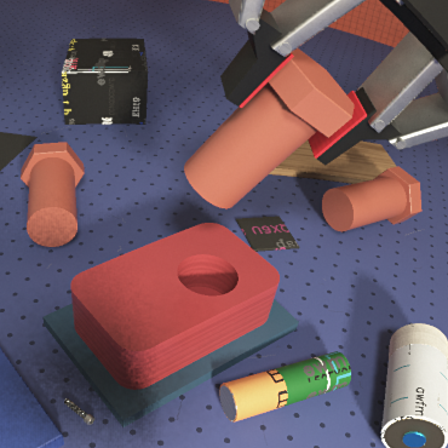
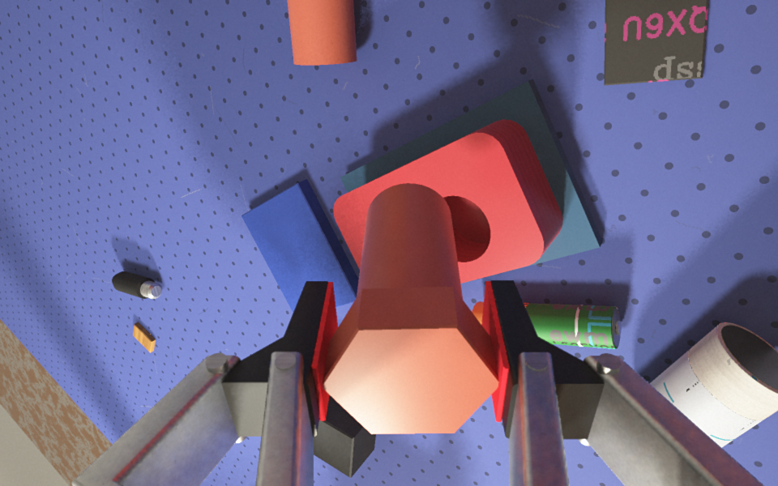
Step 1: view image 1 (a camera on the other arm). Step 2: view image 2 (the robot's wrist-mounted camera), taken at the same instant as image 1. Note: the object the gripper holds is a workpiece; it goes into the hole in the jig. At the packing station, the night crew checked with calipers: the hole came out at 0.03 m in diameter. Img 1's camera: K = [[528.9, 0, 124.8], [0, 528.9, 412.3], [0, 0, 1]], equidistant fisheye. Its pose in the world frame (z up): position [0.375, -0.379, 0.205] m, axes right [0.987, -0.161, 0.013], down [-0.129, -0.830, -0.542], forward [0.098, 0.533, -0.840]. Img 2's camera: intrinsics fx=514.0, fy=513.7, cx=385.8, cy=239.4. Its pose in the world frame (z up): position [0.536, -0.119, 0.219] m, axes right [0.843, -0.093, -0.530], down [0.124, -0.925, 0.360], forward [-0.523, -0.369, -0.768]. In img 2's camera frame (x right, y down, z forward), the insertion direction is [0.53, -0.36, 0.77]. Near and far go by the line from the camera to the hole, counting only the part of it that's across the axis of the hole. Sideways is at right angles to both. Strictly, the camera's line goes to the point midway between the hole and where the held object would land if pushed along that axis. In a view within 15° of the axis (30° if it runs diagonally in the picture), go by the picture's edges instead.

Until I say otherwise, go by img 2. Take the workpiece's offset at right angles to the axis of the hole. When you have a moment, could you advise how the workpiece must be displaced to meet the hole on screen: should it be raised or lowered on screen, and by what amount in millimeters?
Lowered, 13.7 mm
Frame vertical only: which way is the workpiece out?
Toward the top
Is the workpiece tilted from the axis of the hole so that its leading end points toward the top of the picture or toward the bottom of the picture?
Up
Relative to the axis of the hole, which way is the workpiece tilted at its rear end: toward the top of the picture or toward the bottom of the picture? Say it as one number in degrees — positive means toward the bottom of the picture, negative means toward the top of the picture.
27
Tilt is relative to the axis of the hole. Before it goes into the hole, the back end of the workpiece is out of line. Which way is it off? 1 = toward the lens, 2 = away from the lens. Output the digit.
1
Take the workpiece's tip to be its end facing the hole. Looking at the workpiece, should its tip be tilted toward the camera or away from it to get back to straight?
toward
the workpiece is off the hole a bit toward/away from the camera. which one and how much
toward, 12.5 mm
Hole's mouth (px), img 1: [207, 274]
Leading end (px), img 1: [210, 183]
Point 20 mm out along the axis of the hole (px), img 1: [213, 242]
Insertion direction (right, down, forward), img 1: [-0.01, 0.54, 0.84]
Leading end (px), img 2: [408, 220]
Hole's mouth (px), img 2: [457, 229]
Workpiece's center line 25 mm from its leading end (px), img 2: [409, 263]
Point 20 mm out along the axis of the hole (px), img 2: [435, 247]
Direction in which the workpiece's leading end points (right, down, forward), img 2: [0.03, -0.56, 0.83]
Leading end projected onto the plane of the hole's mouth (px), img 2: [458, 187]
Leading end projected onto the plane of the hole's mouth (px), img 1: [200, 250]
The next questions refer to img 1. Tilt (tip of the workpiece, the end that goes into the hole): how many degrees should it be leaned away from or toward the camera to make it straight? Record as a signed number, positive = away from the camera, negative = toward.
-2°
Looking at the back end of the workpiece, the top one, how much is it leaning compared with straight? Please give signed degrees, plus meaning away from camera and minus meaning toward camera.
-2°
